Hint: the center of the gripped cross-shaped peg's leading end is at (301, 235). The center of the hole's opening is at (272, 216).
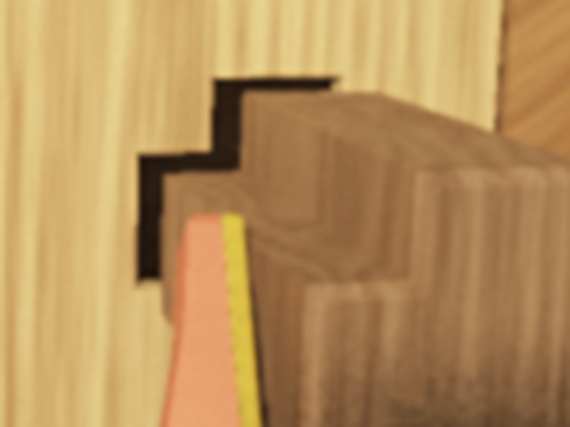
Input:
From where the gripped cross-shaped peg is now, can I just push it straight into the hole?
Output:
Yes. It's lined up and straight, so slide it straight in.

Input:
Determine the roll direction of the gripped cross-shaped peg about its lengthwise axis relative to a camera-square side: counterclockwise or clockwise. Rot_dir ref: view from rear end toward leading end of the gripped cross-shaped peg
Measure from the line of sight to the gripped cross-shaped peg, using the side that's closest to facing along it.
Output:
counterclockwise

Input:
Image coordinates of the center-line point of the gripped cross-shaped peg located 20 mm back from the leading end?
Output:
(374, 286)

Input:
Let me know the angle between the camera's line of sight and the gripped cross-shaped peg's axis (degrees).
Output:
28

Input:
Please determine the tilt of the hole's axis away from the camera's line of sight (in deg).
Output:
26

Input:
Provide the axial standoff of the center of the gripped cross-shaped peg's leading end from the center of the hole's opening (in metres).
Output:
0.0093

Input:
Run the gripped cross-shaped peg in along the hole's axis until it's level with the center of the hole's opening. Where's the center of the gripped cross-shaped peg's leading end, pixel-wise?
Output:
(273, 216)

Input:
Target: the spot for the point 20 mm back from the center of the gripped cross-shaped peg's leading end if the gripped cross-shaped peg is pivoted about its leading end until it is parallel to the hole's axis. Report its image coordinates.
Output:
(373, 286)
